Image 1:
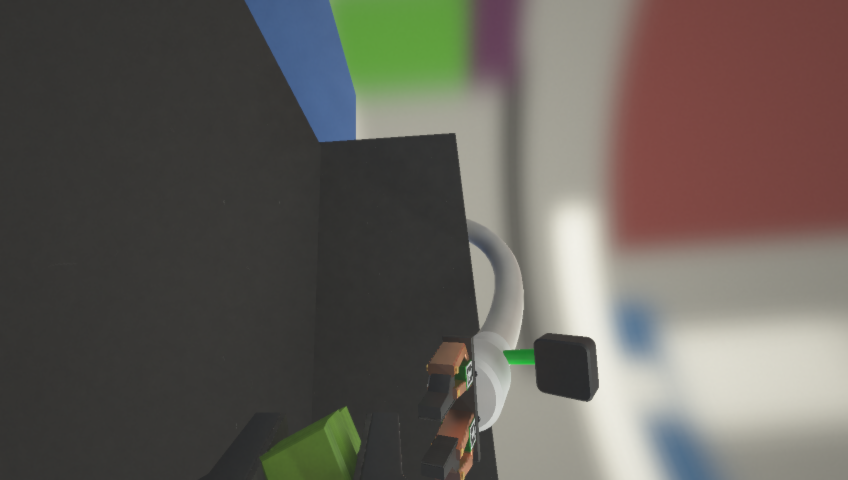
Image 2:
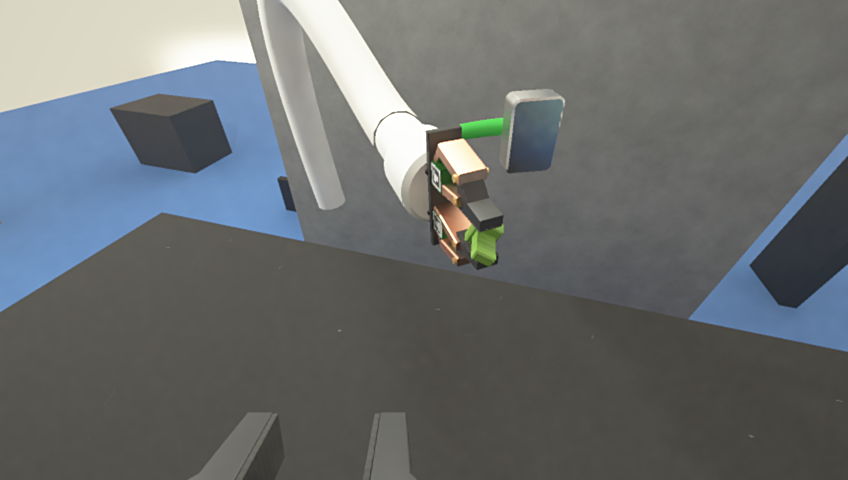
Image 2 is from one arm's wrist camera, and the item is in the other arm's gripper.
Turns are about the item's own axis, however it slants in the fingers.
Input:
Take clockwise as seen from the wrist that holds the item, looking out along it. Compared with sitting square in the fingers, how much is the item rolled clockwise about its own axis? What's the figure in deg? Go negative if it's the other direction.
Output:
-27
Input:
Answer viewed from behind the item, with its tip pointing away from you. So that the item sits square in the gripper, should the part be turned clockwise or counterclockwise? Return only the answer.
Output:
clockwise
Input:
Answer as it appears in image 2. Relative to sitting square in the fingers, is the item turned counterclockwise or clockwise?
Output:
clockwise
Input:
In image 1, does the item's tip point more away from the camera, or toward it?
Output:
away
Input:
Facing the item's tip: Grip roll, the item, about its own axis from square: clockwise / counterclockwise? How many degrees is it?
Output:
clockwise, 27°
